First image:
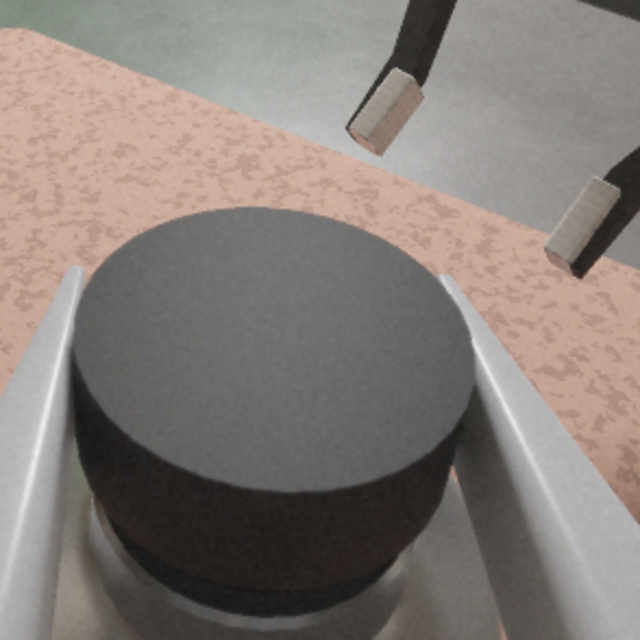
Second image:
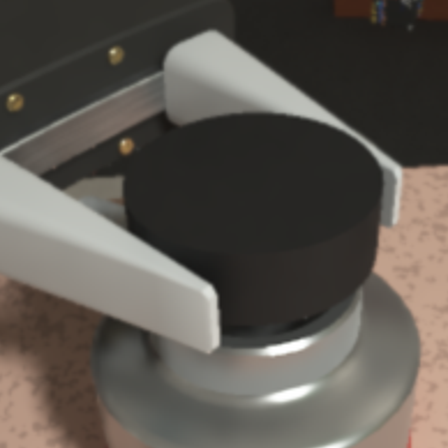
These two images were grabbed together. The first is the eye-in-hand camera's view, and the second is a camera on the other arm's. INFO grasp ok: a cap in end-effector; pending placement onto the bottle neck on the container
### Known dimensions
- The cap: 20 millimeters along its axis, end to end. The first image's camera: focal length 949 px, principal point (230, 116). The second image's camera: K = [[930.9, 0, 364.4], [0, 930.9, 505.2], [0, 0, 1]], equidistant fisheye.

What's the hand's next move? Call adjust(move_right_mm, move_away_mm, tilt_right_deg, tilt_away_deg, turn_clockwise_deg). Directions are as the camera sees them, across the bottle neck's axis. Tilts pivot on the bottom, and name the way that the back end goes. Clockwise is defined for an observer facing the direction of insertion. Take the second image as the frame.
adjust(-0.4, 0.4, 0, 0, 0)
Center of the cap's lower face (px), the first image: (263, 418)
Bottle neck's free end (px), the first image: (258, 465)
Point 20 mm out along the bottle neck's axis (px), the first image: (269, 377)
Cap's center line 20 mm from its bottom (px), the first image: (274, 324)
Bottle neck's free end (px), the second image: (253, 276)
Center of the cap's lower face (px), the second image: (254, 244)
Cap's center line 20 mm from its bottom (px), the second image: (252, 175)
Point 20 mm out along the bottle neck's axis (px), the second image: (251, 211)
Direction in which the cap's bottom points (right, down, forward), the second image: [-0.06, 0.59, 0.80]
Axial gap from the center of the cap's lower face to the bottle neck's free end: 10.5 mm
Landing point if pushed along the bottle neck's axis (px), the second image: (254, 277)
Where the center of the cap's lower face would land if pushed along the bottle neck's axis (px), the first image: (257, 462)
